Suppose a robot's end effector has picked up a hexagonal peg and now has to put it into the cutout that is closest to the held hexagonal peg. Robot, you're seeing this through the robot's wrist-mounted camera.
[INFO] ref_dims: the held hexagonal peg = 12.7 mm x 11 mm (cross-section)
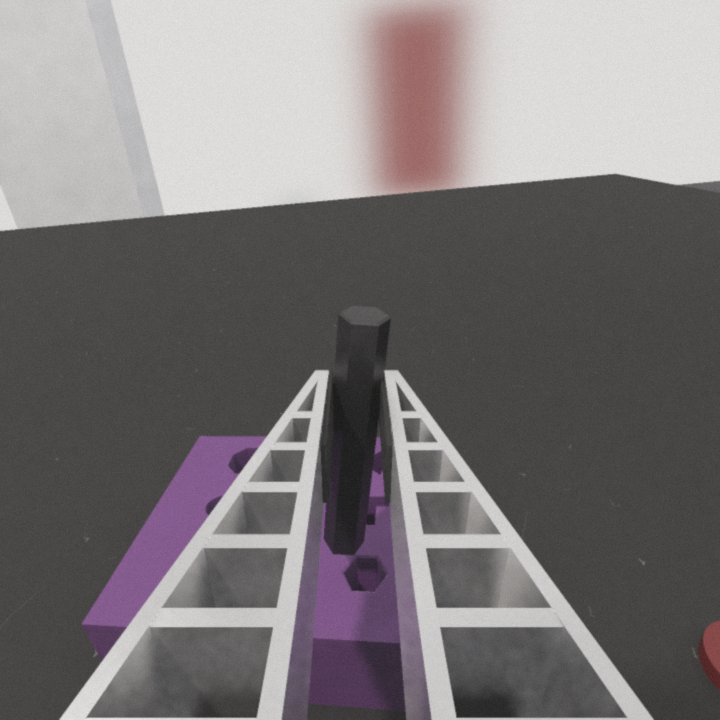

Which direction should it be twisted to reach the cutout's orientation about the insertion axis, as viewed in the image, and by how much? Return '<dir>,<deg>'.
clockwise,5.7

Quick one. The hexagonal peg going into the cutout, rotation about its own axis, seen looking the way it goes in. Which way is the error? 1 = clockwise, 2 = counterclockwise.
2

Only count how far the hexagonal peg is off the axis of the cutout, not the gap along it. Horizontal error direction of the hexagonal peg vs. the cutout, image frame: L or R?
L

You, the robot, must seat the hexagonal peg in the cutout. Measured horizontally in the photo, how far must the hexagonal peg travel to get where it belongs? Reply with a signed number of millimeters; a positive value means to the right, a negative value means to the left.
+5.6 mm

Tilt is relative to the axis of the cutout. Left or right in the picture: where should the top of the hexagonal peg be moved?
Left

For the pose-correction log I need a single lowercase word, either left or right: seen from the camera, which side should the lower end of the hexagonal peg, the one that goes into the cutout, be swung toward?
right

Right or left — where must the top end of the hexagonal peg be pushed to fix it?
It must be pushed to the left.

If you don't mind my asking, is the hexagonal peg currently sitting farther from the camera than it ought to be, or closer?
farther
